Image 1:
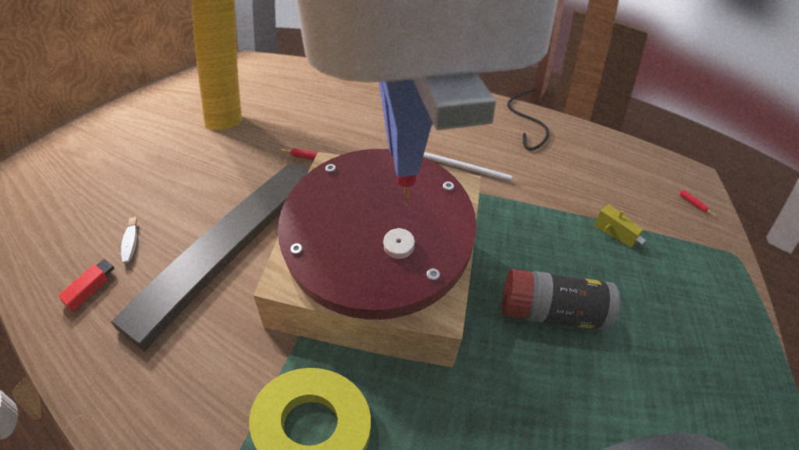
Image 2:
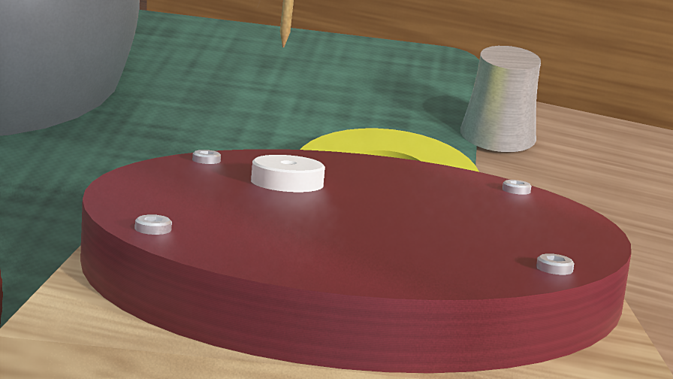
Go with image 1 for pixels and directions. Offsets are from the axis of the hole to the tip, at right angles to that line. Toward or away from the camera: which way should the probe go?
Toward the camera

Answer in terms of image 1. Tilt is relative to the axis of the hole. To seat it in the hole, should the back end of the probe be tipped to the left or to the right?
right

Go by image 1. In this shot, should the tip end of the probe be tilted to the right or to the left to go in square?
It should be tilted to the left.

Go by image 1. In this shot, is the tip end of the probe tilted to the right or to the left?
It's tilted to the right.

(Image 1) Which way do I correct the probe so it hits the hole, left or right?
left
